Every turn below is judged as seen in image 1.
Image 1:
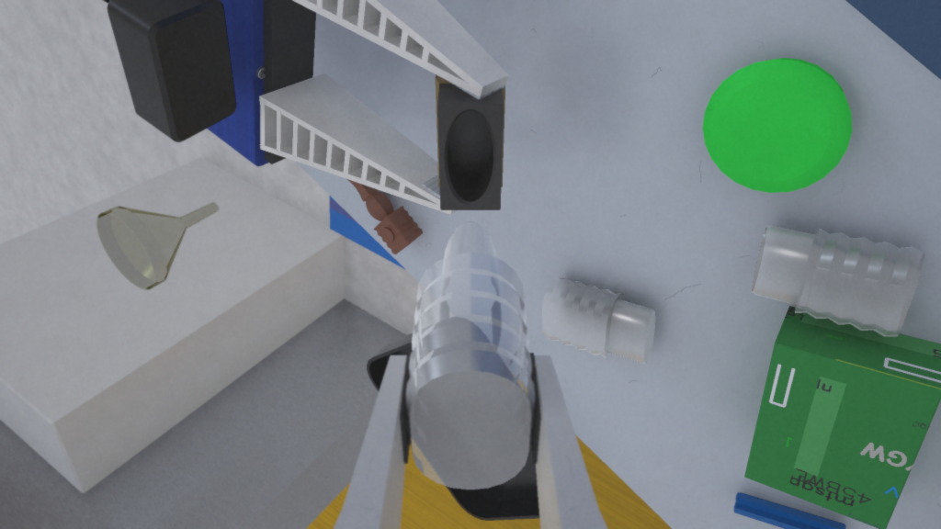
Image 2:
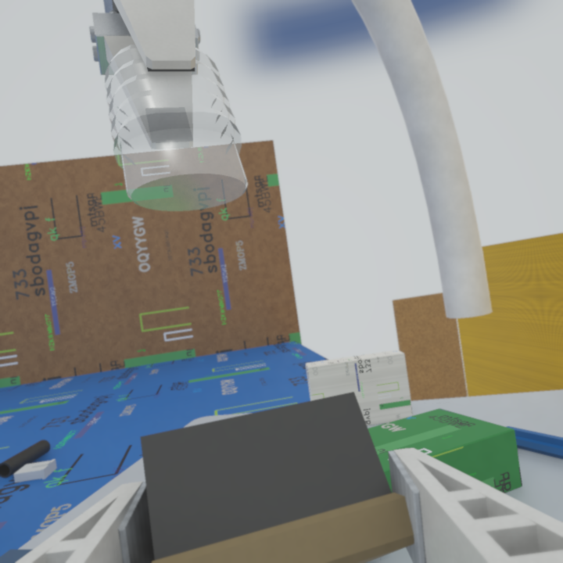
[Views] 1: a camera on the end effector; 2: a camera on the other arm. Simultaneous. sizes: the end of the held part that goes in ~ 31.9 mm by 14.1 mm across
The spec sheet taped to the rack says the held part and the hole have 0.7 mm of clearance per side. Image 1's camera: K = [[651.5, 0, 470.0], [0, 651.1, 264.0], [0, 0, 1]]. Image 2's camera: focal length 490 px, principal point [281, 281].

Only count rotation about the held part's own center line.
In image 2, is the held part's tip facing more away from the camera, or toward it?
toward
